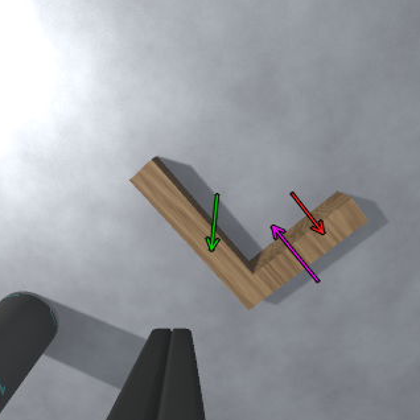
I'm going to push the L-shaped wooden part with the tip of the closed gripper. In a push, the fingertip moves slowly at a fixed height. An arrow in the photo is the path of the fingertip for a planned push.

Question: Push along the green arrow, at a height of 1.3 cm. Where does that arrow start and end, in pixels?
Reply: From [217, 194] to [211, 249]

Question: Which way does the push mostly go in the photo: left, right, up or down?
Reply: down

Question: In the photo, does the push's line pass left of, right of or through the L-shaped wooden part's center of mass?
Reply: Left of it

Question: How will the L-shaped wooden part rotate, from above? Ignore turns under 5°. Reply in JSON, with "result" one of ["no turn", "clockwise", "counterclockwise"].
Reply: {"result": "counterclockwise"}
